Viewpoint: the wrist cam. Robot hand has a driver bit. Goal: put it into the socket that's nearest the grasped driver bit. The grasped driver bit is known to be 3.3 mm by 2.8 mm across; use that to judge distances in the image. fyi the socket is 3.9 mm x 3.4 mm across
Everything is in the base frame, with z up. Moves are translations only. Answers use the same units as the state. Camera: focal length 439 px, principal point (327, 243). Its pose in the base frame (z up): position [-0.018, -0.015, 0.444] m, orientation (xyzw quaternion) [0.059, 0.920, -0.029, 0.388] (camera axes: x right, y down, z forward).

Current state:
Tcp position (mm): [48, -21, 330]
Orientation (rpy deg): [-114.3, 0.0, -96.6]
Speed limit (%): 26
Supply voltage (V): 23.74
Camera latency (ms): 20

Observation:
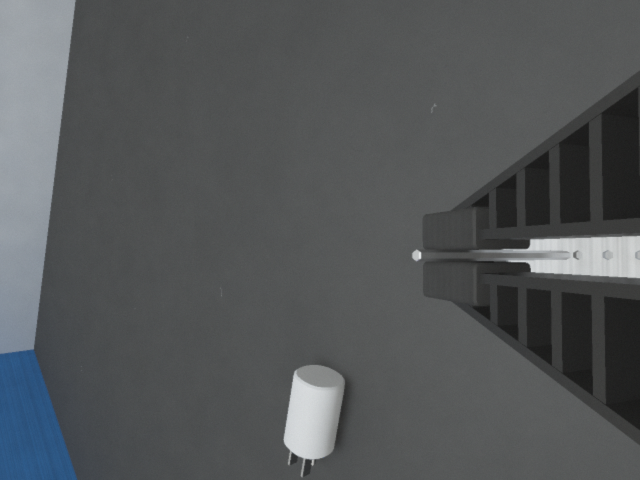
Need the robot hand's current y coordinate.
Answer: -21
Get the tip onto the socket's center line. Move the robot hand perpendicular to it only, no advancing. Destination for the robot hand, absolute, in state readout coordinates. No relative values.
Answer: [49, -21, 330]
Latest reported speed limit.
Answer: 26%
